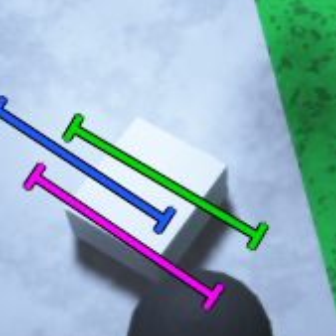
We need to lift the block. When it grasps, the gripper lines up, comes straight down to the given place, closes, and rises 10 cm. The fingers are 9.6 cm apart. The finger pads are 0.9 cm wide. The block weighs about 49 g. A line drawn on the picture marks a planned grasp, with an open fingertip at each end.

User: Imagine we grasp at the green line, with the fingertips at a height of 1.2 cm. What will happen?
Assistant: It's held firmly, and lifts cleanly.
